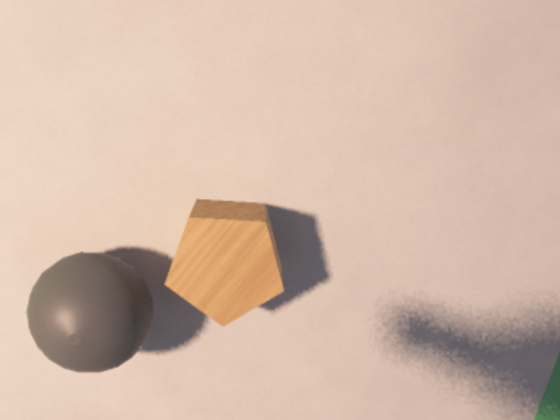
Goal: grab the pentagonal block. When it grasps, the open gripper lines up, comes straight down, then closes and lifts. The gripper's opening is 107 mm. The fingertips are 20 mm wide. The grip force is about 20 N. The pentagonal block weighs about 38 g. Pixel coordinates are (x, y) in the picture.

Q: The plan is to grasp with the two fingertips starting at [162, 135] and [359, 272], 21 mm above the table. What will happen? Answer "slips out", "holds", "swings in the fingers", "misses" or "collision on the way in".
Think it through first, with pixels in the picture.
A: Way in: clear.
The fingers overlap it by 13 mm from their tips.
They meet a corner or a slope.
That's too steep for friction to hold.
Answer: slips out
